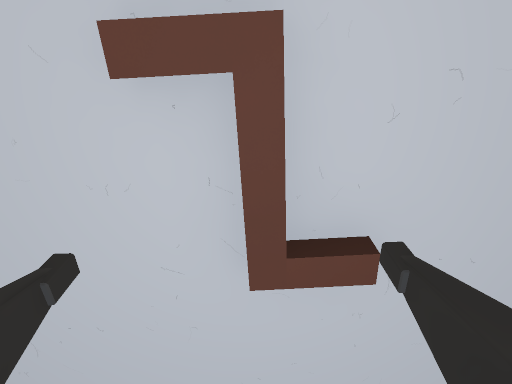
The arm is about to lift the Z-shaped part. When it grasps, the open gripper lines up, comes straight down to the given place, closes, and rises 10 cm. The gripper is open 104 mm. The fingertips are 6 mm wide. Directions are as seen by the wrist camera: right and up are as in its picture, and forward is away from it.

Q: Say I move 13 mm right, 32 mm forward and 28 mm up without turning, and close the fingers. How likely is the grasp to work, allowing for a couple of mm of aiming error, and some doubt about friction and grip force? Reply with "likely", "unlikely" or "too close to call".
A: too close to call
